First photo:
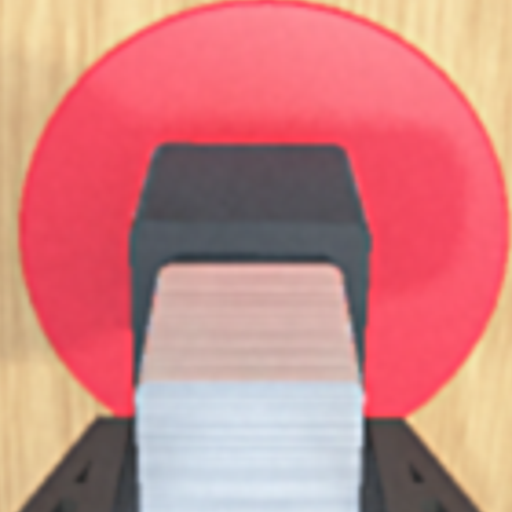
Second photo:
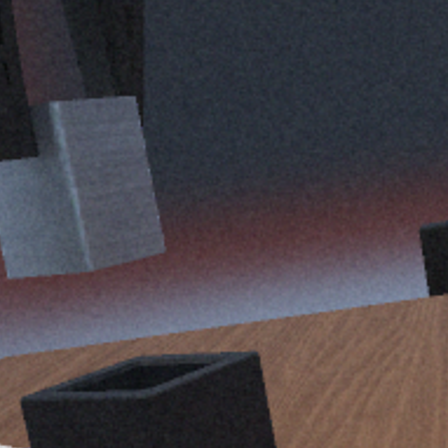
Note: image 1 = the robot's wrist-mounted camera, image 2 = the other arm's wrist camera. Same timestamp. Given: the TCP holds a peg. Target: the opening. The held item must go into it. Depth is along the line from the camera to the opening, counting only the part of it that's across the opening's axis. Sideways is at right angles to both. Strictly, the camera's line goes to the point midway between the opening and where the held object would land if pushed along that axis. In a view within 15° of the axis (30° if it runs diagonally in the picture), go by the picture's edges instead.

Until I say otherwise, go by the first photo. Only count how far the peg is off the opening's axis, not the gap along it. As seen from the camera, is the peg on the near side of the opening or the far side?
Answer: near
